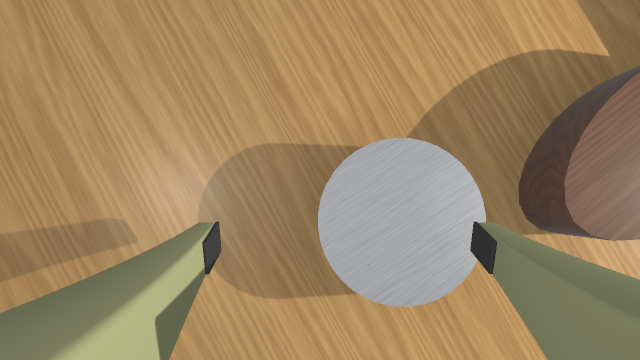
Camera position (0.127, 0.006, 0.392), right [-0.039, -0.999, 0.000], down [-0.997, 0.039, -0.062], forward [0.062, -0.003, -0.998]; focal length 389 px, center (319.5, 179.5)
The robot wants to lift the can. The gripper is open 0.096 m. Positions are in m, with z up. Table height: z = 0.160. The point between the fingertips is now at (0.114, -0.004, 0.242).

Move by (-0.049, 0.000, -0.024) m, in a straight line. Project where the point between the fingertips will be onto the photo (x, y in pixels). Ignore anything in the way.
(347, 343)

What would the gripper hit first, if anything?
Nothing

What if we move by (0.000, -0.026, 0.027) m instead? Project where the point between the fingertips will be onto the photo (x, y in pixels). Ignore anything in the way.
(434, 239)

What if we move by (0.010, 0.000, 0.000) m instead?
(344, 210)

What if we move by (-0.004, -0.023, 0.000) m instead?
(407, 245)

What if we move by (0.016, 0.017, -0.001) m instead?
(300, 195)

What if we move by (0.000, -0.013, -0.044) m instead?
(365, 227)

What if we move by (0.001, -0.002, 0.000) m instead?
(351, 234)

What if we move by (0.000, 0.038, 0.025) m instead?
(230, 247)
